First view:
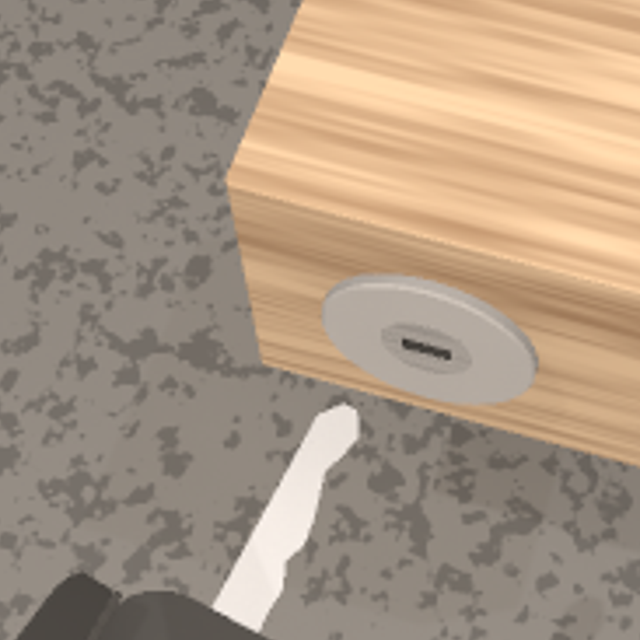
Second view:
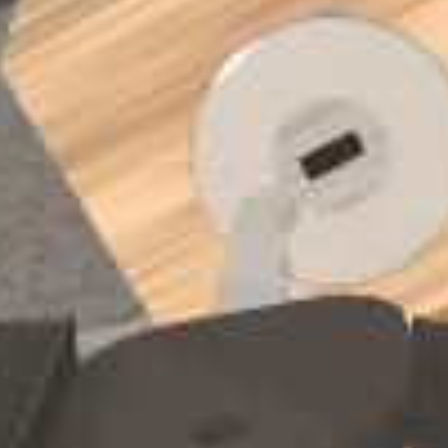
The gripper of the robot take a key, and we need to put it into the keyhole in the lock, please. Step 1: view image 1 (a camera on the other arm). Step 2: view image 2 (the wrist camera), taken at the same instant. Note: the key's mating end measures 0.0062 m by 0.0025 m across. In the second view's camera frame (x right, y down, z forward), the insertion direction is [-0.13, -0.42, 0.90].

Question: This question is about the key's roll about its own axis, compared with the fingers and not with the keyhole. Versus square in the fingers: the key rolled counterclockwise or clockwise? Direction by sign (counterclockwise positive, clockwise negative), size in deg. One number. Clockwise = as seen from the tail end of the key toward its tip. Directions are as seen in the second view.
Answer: 11
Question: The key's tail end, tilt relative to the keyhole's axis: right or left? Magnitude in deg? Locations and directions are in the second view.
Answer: Left, 8°
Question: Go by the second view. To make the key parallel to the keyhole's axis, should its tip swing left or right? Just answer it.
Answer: Left
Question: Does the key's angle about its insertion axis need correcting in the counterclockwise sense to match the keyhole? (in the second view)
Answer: Yes.
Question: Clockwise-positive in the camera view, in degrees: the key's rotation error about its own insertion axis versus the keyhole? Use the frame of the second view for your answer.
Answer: 16°
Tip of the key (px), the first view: (348, 410)
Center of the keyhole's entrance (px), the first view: (426, 349)
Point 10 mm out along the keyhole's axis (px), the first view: (403, 417)
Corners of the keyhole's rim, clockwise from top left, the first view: (401, 337), (450, 350), (450, 361), (402, 347)
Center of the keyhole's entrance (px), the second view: (332, 155)
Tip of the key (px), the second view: (272, 200)
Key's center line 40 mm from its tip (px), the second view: (238, 381)
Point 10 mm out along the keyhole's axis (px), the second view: (342, 186)
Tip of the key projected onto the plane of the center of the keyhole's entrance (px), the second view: (264, 161)
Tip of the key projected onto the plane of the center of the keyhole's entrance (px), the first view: (379, 326)
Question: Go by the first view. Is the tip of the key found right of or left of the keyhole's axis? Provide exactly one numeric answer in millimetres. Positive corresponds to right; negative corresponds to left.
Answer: -6.6
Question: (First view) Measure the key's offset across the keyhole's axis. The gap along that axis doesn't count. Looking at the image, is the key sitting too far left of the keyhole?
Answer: Yes
